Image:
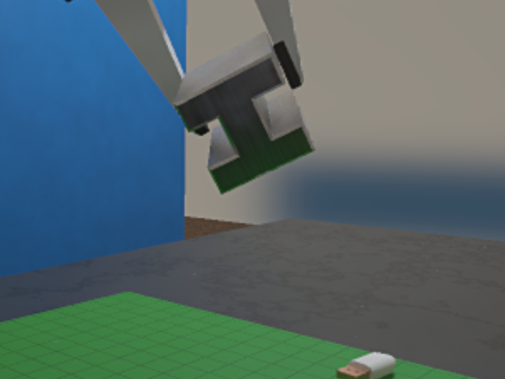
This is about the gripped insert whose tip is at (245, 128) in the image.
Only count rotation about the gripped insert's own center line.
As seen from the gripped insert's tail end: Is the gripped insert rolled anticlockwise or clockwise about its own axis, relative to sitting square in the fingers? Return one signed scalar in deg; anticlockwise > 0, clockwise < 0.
0

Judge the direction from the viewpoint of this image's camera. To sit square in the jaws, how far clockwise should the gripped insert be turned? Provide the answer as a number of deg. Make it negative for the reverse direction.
0
